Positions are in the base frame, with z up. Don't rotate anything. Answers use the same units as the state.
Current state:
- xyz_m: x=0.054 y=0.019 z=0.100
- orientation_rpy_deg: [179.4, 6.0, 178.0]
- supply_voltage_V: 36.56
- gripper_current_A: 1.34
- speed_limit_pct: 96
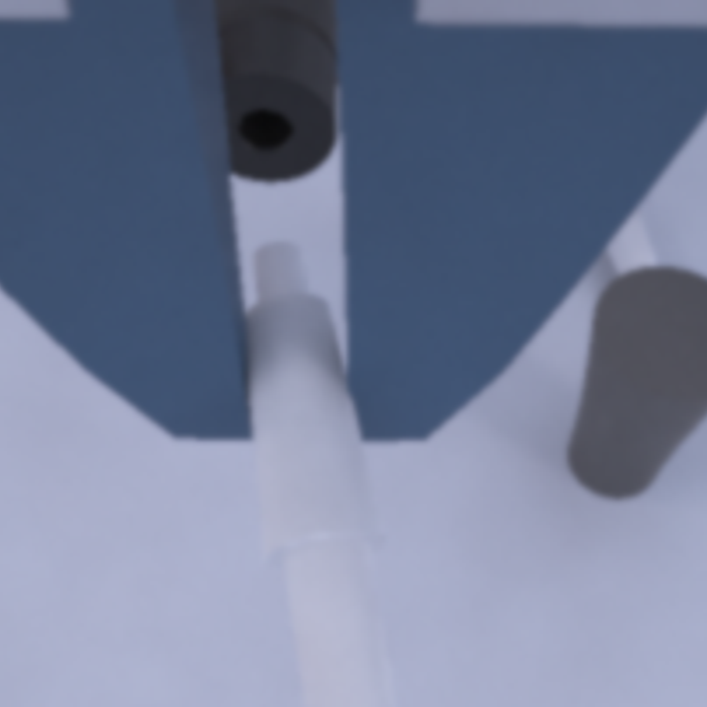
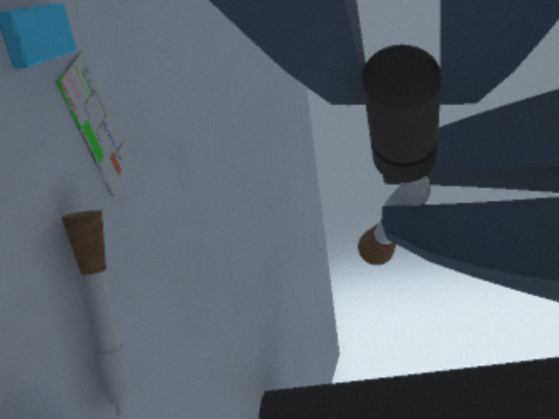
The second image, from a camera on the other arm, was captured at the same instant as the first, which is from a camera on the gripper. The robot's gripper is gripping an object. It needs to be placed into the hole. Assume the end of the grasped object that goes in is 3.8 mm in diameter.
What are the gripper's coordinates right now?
x=0.054 y=0.019 z=0.100

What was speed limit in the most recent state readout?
96%

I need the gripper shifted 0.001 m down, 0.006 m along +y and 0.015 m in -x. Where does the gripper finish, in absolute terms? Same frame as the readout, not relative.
x=0.039 y=0.025 z=0.099
